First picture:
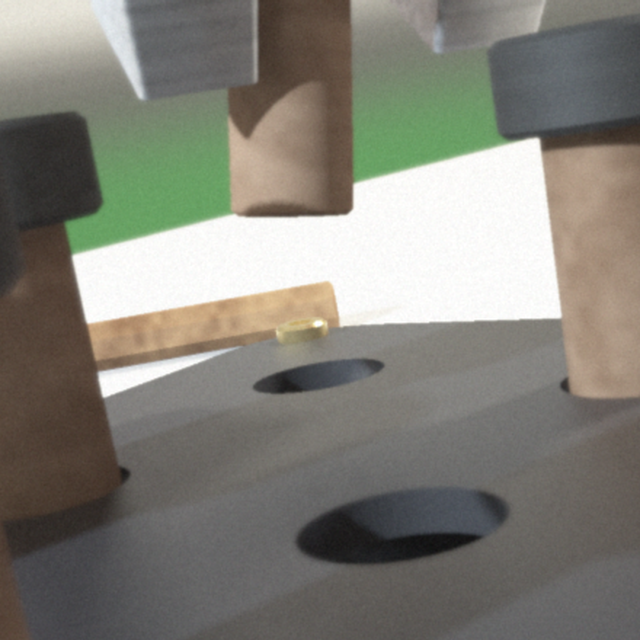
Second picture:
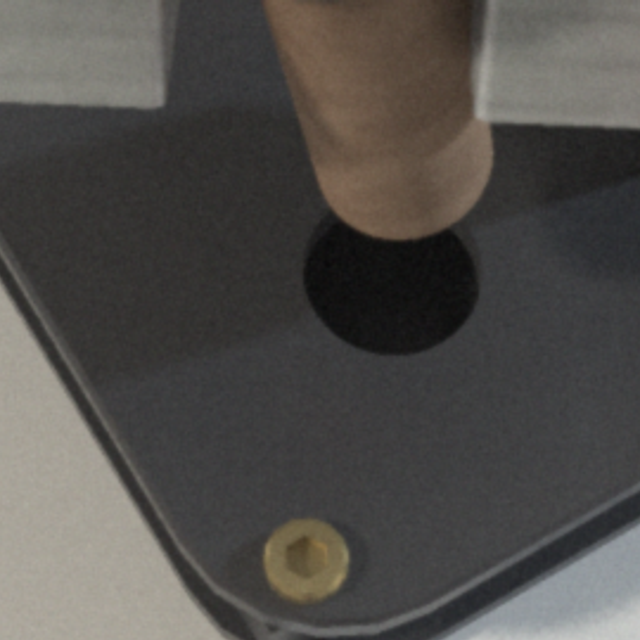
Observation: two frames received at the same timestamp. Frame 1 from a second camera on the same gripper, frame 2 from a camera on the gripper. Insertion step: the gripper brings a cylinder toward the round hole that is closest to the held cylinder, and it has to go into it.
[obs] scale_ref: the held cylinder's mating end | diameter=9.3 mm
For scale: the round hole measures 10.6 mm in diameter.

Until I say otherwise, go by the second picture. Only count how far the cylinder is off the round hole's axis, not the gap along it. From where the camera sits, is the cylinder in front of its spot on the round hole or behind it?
behind
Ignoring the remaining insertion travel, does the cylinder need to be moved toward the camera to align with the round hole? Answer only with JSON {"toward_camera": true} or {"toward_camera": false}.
{"toward_camera": true}
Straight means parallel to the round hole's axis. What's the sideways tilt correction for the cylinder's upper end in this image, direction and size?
Right, 9°
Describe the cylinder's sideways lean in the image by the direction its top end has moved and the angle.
Left, 9°
